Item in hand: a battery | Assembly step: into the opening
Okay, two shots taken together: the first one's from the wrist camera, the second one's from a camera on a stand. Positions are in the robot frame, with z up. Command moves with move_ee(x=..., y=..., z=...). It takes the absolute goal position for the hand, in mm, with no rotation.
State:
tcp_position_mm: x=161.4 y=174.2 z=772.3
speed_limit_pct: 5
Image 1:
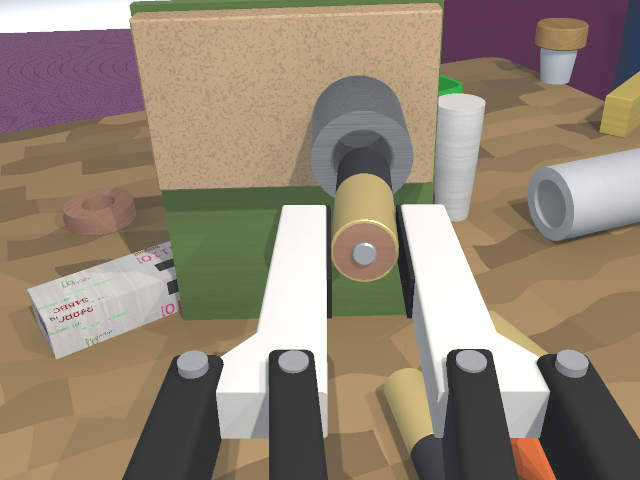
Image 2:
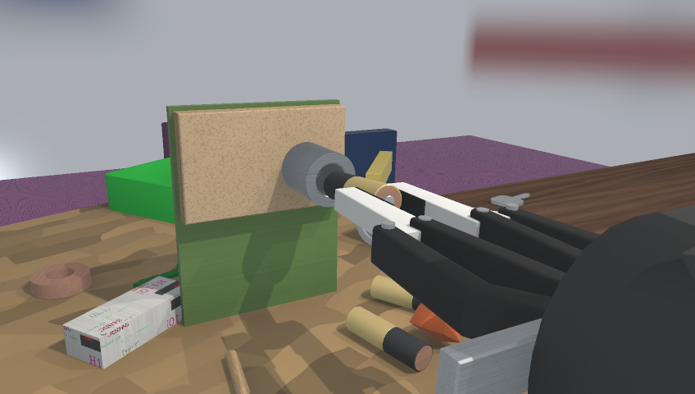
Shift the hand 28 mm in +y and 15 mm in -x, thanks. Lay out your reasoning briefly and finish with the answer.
Now at x=161.4 y=174.2 z=772.3
Move by x=-15.0 y=28.0 z=0.0
x: 161.4 - 15.0 = 146.4
y: 174.2 + 28.0 = 202.2
z: 772.3 + 0.0 = 772.3
Final answer: move_ee(x=146.4, y=202.2, z=772.3)
